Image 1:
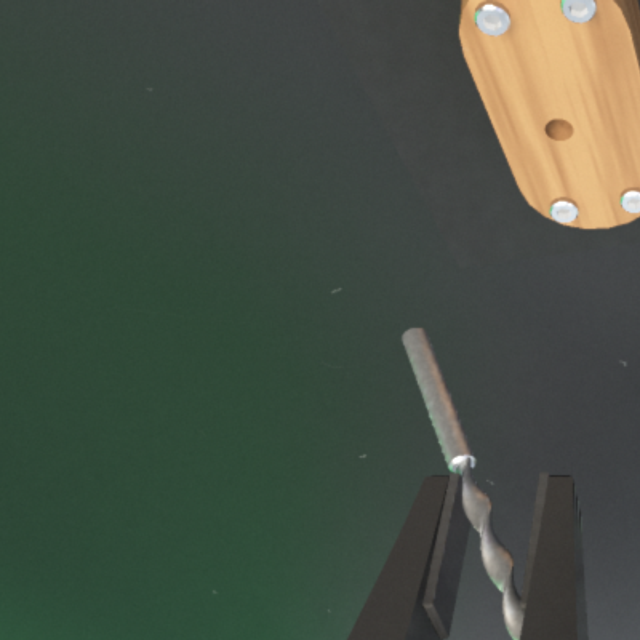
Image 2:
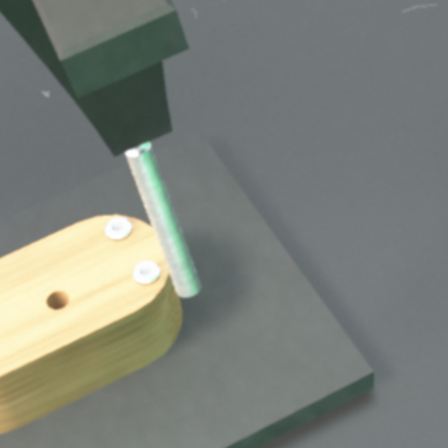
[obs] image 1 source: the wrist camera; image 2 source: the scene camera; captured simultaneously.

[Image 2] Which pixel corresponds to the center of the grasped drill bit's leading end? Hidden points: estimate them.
(189,291)
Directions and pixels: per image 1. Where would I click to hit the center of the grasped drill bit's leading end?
(414,335)
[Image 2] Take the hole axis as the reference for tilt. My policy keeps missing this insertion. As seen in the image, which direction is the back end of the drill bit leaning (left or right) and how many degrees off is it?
Left, 6 degrees
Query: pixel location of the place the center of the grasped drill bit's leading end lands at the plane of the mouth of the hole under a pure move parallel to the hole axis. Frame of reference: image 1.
(424,225)
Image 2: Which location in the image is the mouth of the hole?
(57,300)
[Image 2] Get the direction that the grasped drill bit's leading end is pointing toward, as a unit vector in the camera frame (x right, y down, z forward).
[0.24, 0.77, 0.59]
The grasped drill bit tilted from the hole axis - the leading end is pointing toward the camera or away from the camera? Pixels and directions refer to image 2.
Toward
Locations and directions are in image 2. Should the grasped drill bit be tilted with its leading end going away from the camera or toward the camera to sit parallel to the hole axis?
Away
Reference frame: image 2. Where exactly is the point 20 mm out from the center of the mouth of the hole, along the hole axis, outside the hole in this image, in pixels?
(31,220)
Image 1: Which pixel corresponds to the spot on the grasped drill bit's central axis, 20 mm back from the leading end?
(454,441)
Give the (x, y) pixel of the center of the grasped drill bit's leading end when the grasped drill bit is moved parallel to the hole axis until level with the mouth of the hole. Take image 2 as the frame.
(206,370)
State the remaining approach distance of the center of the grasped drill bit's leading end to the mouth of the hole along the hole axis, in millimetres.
20.4 mm
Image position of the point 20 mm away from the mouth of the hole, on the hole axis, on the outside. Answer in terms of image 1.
(558,241)
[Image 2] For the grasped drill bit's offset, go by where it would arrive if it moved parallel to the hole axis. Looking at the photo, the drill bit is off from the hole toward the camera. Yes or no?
Yes
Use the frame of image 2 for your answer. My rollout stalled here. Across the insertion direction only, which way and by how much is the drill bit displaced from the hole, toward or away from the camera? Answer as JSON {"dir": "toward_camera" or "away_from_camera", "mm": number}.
{"dir": "toward_camera", "mm": 20.5}
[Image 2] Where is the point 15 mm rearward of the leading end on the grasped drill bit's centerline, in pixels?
(158,204)
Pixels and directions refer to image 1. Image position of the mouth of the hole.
(559,130)
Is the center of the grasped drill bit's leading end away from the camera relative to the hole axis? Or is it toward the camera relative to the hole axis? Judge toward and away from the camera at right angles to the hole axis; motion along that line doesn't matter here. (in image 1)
Away
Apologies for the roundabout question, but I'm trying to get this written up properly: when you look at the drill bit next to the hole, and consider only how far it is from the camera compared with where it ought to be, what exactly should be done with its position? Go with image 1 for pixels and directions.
Move it closer to the camera
